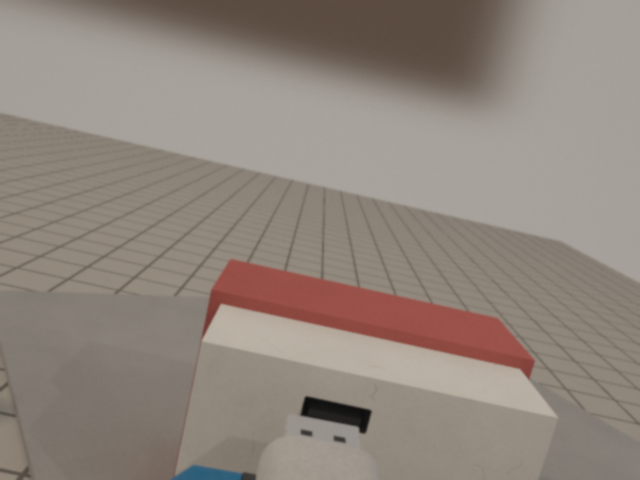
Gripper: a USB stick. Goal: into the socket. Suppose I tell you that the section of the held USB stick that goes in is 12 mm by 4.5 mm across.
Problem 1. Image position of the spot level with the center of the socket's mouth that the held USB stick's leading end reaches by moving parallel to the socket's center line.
(320, 408)

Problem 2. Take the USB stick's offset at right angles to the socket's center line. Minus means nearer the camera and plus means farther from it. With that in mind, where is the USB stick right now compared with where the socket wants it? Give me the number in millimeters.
-1.3 mm

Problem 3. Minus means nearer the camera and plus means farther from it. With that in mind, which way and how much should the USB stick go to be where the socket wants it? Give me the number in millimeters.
+1.3 mm

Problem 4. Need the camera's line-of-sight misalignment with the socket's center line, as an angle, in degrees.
26.9 degrees

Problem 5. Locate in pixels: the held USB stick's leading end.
(320, 432)

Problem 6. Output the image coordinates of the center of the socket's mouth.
(335, 415)

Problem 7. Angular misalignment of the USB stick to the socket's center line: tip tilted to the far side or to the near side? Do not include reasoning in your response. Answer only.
far side

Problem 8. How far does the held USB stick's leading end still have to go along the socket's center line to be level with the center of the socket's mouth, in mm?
8.5 mm

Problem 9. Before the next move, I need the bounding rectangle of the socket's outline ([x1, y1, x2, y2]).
[298, 395, 372, 434]

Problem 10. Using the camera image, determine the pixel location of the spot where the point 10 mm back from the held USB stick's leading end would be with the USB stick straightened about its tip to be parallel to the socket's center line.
(321, 465)

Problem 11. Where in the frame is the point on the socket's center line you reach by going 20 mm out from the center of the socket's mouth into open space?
(338, 478)

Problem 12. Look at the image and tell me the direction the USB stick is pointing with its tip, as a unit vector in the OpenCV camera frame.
[0.02, -0.17, 0.99]

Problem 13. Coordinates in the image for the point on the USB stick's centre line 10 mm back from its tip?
(319, 463)

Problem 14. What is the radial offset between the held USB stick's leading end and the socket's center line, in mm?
2.9 mm
